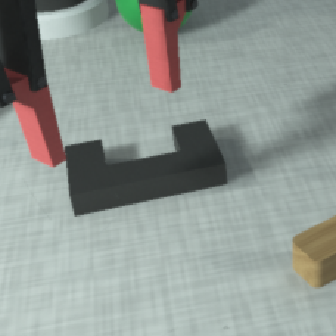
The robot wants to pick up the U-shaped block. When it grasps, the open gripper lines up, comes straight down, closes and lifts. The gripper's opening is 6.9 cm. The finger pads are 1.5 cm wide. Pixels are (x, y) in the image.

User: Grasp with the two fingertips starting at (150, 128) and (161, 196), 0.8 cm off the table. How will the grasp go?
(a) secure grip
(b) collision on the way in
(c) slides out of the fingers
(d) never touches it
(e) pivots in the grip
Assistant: a
